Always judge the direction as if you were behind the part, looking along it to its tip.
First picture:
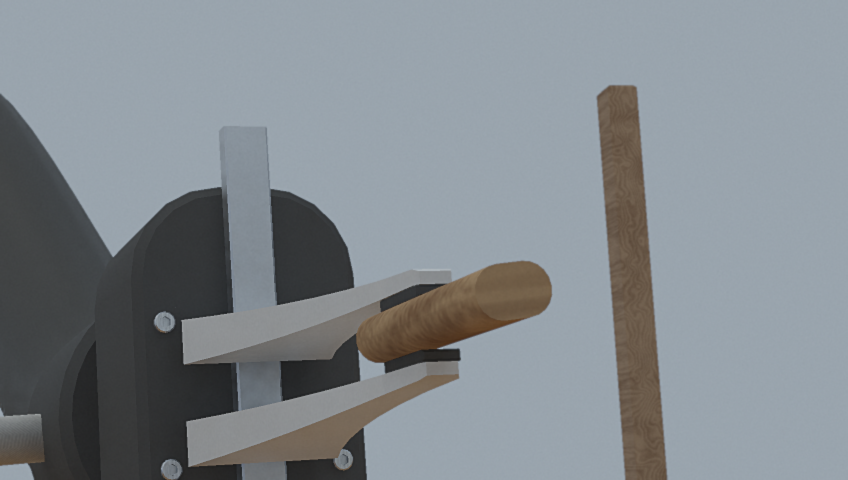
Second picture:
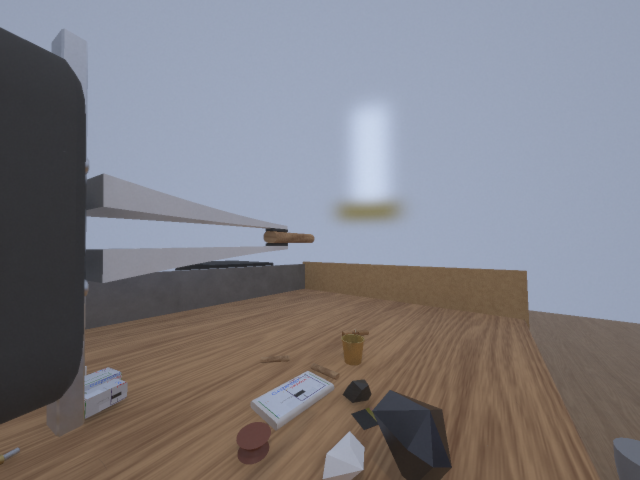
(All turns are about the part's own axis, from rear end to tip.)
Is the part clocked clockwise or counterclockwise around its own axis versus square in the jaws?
clockwise
